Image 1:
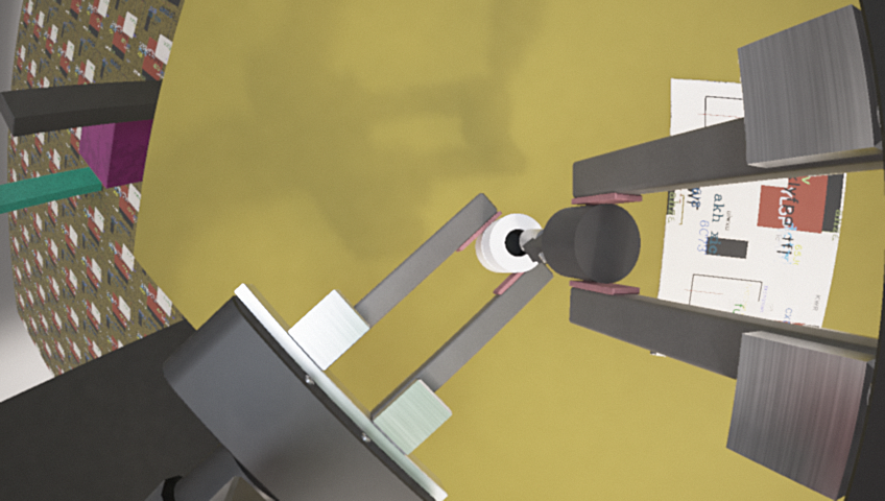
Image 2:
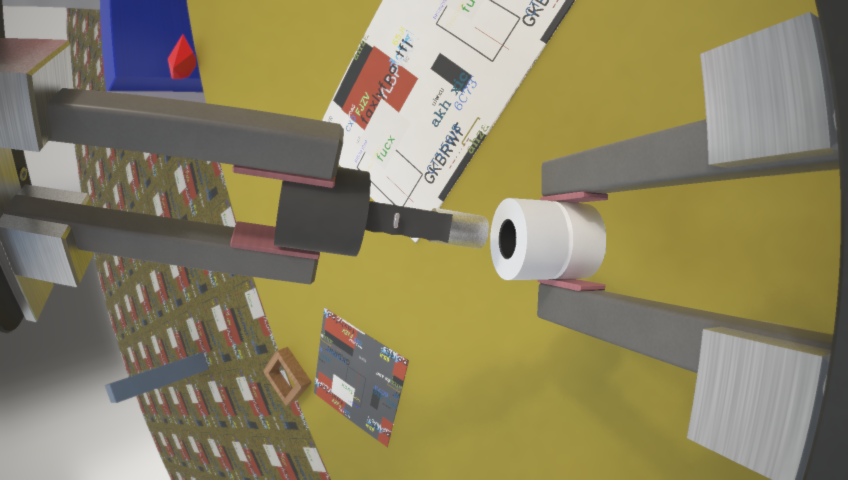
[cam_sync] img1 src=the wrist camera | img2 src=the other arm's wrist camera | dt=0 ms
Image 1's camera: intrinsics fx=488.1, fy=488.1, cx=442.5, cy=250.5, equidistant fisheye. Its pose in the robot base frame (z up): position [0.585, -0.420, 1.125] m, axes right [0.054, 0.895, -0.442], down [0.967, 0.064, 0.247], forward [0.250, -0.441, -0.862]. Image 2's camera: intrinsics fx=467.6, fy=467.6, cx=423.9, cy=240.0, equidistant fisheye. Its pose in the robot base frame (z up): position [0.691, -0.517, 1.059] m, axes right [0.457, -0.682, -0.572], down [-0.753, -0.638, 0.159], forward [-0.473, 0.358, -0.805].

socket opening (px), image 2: x=507, y=239
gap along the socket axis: 7.5 mm
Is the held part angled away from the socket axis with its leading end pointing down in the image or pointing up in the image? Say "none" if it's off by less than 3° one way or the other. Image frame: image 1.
up
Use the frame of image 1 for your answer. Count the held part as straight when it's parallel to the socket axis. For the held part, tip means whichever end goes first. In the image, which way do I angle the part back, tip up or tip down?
Tip down
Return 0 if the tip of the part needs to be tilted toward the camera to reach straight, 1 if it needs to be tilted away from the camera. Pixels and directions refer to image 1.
1
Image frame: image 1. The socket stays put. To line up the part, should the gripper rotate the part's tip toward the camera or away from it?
Rotate the tip 3.7° away from the camera.
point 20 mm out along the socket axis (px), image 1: x=533, y=239
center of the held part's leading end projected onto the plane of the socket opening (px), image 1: x=524, y=242
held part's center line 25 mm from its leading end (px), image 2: x=403, y=220
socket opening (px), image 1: x=518, y=242
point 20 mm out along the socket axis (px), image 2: x=445, y=237
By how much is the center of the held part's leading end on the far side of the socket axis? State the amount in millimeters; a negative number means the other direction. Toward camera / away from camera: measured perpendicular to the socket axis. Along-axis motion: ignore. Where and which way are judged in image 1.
+3.0
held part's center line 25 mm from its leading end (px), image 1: x=557, y=241
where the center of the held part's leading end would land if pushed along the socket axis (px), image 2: x=503, y=233
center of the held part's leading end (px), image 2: x=482, y=232
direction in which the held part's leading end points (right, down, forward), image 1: [-0.23, -0.03, 0.97]
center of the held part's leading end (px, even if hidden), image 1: x=530, y=240
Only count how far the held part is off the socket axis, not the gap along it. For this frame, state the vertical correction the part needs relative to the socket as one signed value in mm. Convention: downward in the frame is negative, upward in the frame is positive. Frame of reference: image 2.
-1.7 mm
